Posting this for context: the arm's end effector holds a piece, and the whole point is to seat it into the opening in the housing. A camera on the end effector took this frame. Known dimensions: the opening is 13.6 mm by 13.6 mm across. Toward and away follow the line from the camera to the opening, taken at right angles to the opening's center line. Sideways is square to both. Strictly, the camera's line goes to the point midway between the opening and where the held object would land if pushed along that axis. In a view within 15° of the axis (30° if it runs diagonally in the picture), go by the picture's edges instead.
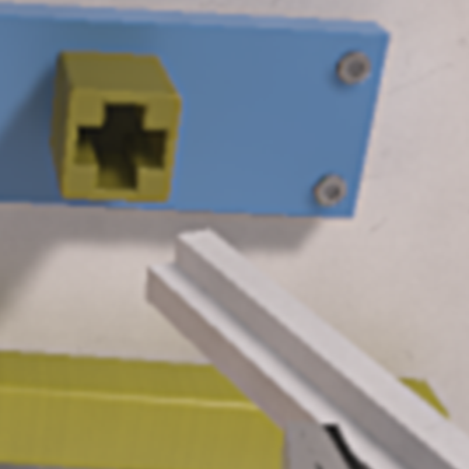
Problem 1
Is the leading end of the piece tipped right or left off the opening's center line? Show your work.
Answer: Leading end at (185, 273)
30 mm back along its center line: (317, 388)
If it were straight, that would be at (228, 379)
The difference has a component of 82.0 px right
At about 9.46 px/mm, that's 82.0 / 9.46 = 8.7 mm
Its back end leans asin(8.7 / 30) = 17° that way, so its leading end points left
Answer: Left
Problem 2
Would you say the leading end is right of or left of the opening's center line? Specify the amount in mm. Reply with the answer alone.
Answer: Right, 2.3 mm
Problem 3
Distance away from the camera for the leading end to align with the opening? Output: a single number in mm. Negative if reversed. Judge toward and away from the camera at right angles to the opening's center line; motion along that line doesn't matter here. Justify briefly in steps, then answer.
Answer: Leading end at (185, 273), opening at (120, 148)
Gap along the axis ≈ 41.5 mm
Pushed straight in, it lands at (144, 170)
Its miss has a component of 29.5 px farther from the camera
Scale that way ≈ 6.24 px/mm
Offset = 29.5 / 6.24 = 4.7 mm
Answer: -4.7
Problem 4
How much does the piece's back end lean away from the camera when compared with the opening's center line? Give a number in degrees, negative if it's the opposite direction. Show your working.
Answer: Leading end at (185, 273)
30 mm back along its center line: (317, 388)
If it were straight, that would be at (228, 379)
The difference has a component of 48.6 px farther from the camera
At about 8.03 px/mm, that's 48.6 / 8.03 = 6.1 mm
Its back end leans asin(6.1 / 30) = 12° that way, so its leading end points closer to the camera
Answer: 12
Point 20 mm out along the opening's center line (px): (136, 191)
